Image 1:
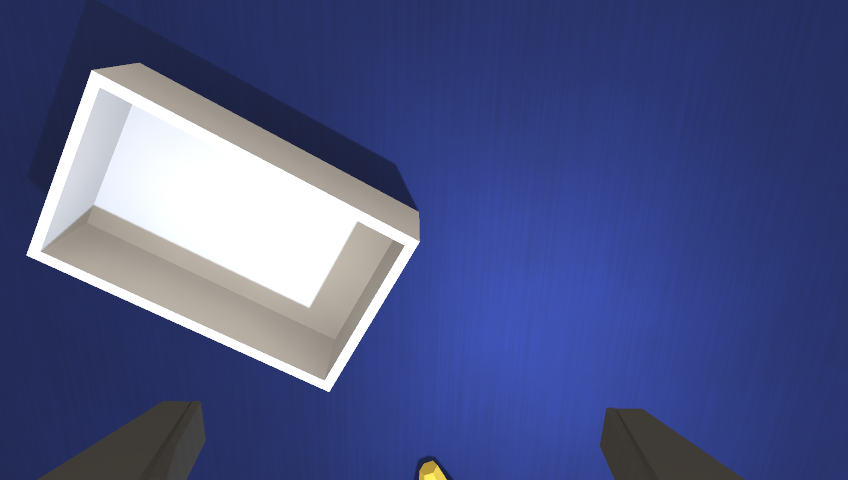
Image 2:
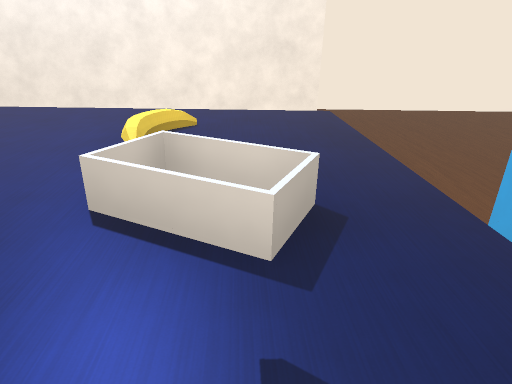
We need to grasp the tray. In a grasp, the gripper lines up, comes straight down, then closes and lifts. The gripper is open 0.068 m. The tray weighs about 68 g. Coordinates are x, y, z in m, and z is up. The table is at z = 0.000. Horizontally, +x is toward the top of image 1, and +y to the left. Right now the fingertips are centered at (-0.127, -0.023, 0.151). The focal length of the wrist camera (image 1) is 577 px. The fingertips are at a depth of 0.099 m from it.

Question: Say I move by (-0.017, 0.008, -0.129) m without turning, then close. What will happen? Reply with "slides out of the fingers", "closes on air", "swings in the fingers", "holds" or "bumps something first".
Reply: holds

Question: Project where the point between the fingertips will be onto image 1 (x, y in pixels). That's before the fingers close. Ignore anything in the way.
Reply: (391, 243)

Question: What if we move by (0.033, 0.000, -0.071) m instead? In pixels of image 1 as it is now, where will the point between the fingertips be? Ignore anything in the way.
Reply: (407, 146)

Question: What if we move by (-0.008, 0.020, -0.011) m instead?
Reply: (305, 419)

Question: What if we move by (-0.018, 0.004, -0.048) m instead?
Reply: (393, 360)

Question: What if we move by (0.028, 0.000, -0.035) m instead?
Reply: (405, 206)

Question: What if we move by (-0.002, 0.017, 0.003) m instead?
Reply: (304, 446)

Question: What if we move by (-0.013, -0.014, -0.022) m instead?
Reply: (474, 406)

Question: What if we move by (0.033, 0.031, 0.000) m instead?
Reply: (193, 245)
